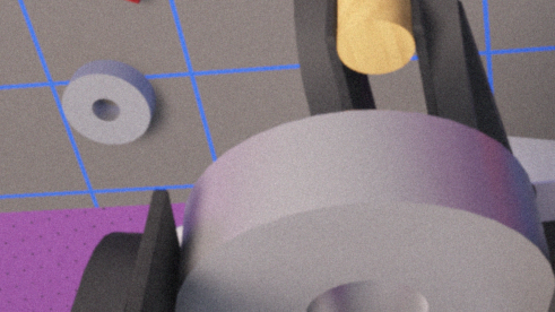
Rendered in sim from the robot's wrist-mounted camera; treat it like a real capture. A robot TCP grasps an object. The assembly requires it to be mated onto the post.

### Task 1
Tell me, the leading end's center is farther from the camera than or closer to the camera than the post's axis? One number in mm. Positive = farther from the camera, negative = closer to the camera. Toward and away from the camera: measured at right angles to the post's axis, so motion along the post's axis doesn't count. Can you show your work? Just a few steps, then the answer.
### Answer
Leading end at (360,221), post at (376,48)
Gap along the axis ≈ 23.4 mm
Pushed straight on, it lands at (358,53)
Its miss has a component of 5.5 px farther from the camera
Scale that way ≈ 5.77 px/mm
Offset = 5.5 / 5.77 = 1.0 mm
Answer: 1.0

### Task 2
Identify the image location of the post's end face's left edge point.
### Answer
(337,48)

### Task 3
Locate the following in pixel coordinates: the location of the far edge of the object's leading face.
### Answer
(363,309)

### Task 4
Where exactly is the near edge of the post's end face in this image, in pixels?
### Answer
(375,20)

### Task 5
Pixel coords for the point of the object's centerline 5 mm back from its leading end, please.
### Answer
(363,265)

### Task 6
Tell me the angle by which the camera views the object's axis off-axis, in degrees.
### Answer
56

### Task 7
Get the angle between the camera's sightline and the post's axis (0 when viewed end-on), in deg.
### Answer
46

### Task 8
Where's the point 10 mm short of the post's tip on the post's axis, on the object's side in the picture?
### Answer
(378,113)

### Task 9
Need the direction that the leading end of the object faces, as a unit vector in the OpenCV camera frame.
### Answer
[-0.06, -0.68, 0.73]

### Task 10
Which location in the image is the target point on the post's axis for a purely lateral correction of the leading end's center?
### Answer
(381,215)

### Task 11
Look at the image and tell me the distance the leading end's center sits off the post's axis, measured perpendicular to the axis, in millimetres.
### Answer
2.3
